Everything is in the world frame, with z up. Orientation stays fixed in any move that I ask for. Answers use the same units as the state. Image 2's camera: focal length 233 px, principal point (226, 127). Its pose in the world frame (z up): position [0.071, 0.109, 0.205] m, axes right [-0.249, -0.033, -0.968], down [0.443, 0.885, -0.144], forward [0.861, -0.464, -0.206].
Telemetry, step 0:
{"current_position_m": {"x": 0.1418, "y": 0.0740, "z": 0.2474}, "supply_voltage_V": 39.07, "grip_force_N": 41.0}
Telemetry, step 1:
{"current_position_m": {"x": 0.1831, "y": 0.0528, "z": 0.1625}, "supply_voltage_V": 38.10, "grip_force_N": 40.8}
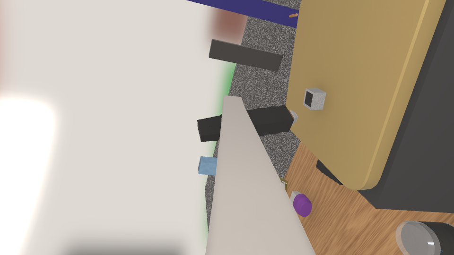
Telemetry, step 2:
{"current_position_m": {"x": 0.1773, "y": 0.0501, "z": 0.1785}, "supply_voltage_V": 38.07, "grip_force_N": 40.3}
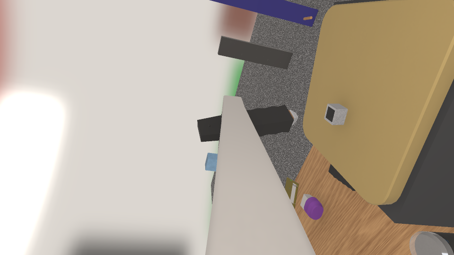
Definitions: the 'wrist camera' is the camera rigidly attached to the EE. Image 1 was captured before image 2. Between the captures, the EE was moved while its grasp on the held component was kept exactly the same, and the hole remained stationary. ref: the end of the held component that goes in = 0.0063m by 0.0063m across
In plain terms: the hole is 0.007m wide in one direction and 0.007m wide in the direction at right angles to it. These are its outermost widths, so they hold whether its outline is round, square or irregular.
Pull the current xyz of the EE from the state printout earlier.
{"x": 0.1773, "y": 0.0501, "z": 0.1785}
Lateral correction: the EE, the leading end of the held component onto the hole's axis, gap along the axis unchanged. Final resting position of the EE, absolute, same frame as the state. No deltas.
{"x": 0.1763, "y": 0.0491, "z": 0.1788}
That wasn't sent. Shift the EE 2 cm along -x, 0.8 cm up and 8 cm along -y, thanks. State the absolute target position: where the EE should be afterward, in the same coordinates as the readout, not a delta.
{"x": 0.1573, "y": -0.0299, "z": 0.1865}
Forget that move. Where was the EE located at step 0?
{"x": 0.1418, "y": 0.0740, "z": 0.2474}
